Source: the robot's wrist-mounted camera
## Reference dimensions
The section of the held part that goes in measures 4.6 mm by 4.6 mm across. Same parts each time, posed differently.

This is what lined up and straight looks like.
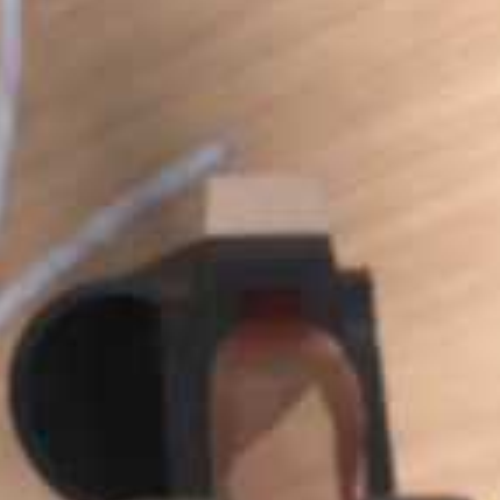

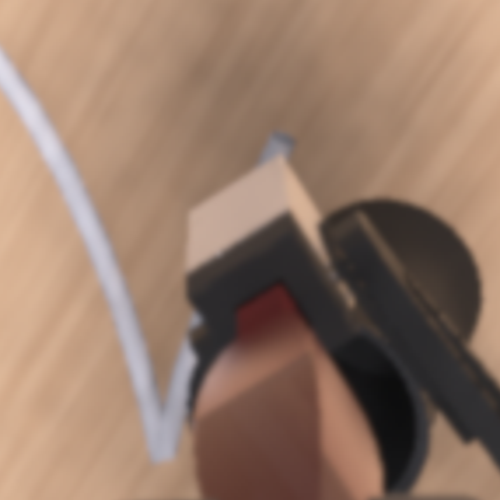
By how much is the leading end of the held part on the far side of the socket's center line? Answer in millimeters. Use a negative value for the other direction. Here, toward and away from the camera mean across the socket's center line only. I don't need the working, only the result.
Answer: 0.0

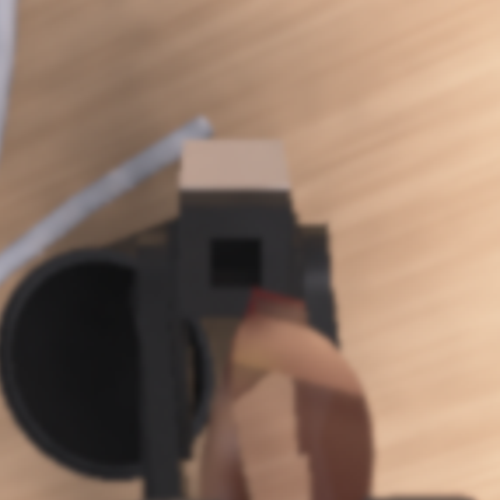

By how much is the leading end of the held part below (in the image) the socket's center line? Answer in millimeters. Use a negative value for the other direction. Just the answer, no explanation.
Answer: 0.0
